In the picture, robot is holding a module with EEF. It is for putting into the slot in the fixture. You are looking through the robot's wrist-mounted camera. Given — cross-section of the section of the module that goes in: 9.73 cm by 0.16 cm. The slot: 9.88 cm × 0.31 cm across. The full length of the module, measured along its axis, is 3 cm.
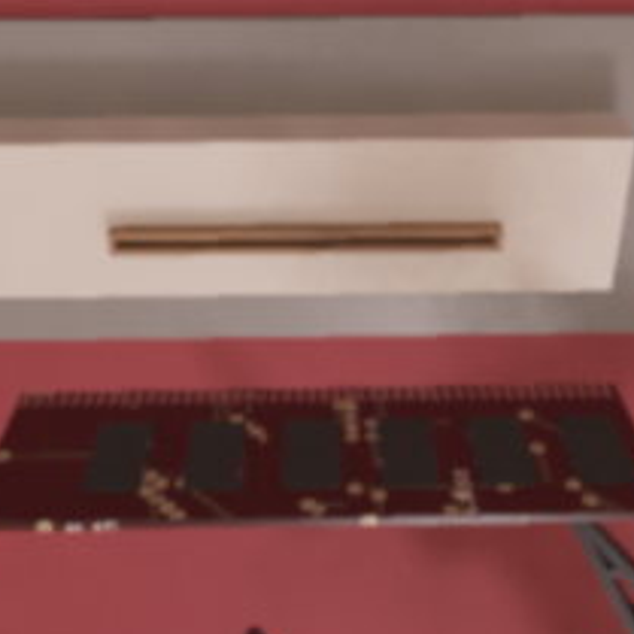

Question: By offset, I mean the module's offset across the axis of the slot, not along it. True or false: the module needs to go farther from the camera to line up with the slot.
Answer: True

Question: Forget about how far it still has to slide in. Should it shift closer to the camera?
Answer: No

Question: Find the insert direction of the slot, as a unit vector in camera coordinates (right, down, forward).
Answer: [-0.02, -0.47, 0.88]

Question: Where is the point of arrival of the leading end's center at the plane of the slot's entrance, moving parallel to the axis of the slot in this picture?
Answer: [317, 166]

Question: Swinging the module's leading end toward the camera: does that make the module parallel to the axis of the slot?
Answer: Yes

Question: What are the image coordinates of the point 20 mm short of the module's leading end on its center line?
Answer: [320, 472]

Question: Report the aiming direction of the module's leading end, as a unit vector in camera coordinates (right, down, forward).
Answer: [-0.02, -0.42, 0.91]

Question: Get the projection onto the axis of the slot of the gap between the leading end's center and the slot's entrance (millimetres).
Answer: 87 mm

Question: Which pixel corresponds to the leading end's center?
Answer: [319, 390]

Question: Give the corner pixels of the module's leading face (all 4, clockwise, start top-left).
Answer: [38, 391], [598, 382], [597, 390], [39, 399]

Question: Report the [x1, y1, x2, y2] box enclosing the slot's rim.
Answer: [118, 235, 492, 250]
